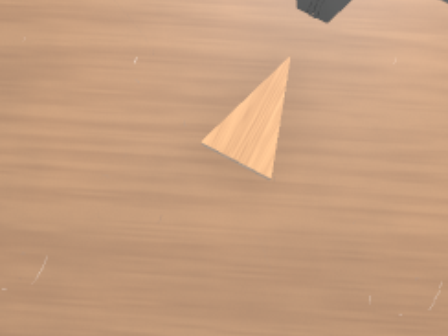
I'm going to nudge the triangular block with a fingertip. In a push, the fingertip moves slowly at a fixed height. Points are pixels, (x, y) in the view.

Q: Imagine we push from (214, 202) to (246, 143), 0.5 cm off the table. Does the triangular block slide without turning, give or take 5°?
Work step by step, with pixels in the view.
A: In the view, it goes mostly up.
The center of mass is at (253, 126).
The push's line passes through the center of mass.
Pushing up, through the center of mass, slides it with almost no turn.
Answer: Yes.
